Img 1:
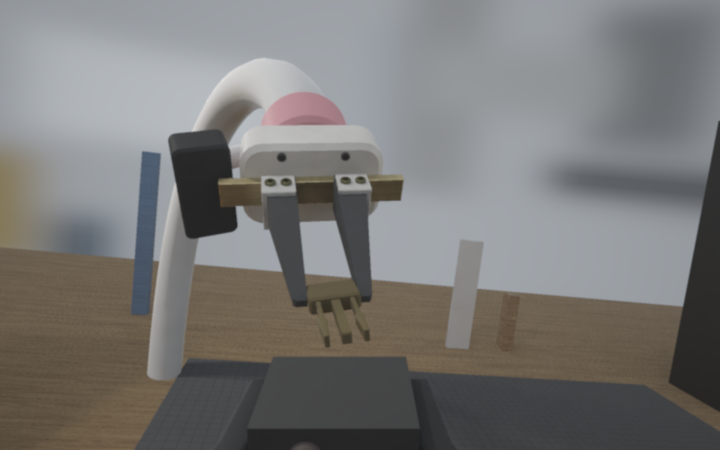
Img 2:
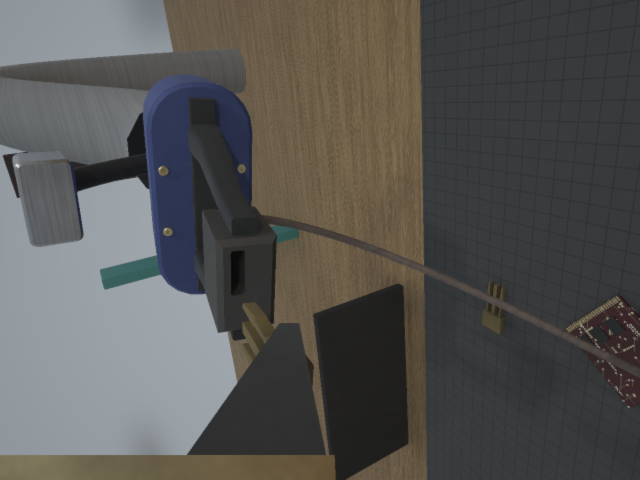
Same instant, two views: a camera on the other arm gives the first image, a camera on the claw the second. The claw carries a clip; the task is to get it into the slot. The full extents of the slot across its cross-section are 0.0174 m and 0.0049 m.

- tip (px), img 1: [347, 338]
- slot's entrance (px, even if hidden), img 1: [318, 375]
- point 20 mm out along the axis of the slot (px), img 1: [323, 342]
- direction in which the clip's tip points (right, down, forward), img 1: [0.18, 0.23, -0.96]
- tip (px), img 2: [248, 325]
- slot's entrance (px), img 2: [238, 273]
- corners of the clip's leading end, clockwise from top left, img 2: [242, 303], [256, 302], [254, 346], [241, 348]
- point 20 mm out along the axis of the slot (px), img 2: [252, 303]
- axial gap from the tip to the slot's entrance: 20 mm
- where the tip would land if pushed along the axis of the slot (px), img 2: [235, 293]
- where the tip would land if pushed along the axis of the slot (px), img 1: [345, 371]

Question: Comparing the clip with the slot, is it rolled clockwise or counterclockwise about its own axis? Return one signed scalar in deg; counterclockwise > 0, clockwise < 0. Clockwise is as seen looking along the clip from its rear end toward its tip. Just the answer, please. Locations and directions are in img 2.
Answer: -4

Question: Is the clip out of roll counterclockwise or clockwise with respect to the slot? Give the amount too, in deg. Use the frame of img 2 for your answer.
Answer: 4 deg clockwise

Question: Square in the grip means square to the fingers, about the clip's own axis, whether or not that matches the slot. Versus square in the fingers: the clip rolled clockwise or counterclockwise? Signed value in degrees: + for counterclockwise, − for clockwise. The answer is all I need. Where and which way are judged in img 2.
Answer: -4

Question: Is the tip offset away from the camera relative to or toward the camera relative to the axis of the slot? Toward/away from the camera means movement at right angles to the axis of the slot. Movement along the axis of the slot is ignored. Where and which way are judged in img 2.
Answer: away

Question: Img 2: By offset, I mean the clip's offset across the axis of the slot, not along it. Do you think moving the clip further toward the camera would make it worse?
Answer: No

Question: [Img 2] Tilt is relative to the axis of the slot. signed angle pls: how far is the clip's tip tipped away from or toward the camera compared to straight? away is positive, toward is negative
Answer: +10°

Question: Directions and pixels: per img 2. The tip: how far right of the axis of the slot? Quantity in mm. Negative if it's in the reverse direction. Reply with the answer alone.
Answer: -4

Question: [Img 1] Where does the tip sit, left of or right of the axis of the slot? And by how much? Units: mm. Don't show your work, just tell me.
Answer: 8 mm right

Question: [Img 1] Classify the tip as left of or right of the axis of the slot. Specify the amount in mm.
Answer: 8 mm right

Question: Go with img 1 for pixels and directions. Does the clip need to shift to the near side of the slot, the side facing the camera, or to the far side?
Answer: far

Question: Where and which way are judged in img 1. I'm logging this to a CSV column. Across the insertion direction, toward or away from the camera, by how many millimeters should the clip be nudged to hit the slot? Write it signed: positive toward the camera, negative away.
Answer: -2
